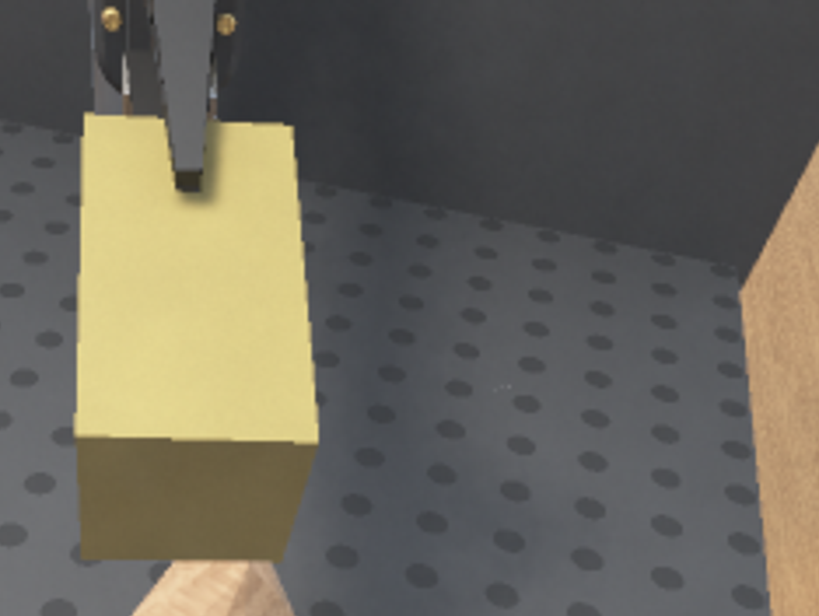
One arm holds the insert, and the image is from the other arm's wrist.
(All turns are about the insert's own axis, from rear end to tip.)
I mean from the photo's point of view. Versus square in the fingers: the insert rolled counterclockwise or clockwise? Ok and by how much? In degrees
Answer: 1 deg clockwise
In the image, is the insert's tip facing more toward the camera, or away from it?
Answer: toward
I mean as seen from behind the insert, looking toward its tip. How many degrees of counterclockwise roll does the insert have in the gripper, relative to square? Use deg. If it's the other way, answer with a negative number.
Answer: 1
